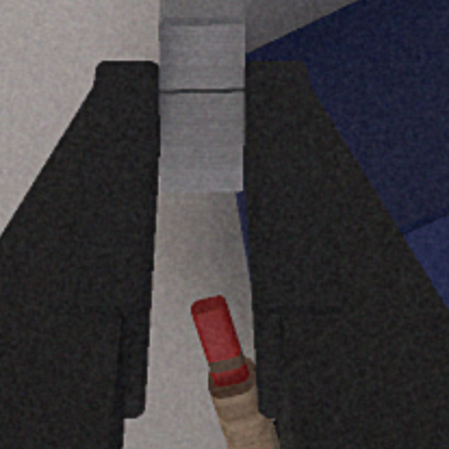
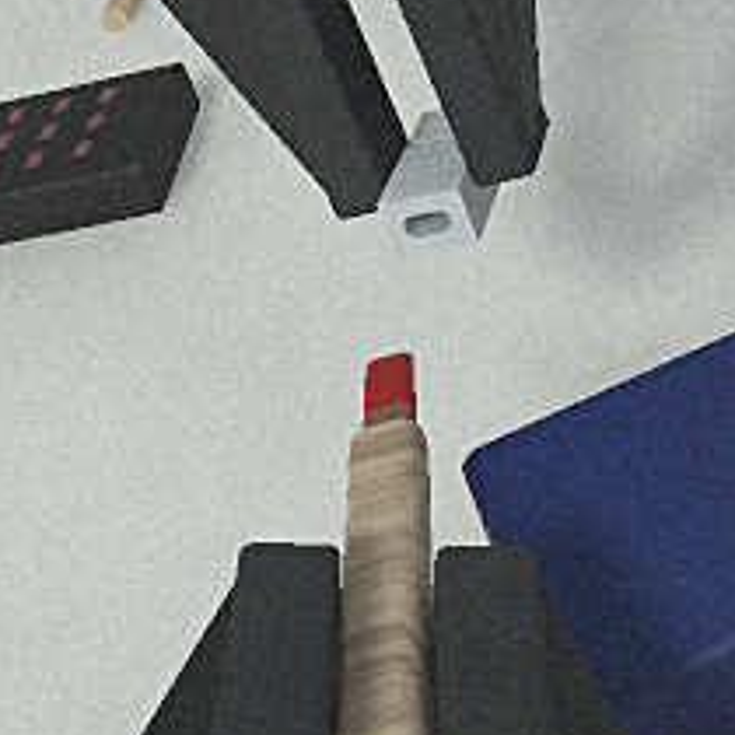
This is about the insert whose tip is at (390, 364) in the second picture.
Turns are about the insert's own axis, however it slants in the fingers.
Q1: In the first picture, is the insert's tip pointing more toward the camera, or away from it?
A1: Toward

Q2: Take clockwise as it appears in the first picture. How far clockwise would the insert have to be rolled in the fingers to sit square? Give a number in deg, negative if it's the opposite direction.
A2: -20

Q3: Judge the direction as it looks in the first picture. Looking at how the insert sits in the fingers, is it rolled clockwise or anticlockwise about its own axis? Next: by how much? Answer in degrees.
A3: 20° clockwise

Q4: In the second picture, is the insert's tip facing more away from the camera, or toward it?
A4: Away
